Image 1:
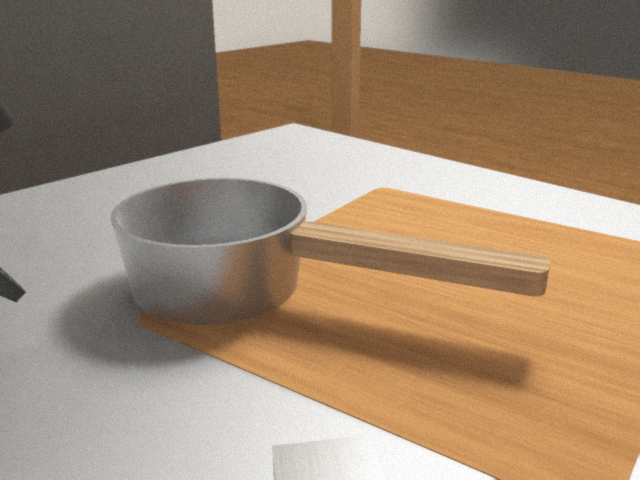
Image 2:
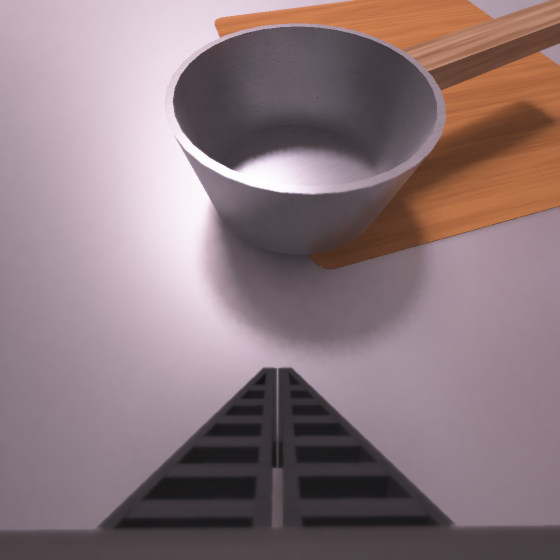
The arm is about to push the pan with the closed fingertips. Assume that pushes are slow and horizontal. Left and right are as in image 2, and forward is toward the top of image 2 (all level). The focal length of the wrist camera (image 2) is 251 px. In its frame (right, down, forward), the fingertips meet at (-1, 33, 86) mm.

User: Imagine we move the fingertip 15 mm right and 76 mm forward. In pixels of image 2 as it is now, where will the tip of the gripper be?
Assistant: (309, 203)

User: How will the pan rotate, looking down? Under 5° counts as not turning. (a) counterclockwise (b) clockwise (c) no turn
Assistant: c

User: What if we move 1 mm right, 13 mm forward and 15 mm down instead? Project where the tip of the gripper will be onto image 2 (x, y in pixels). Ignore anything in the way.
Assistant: (280, 346)
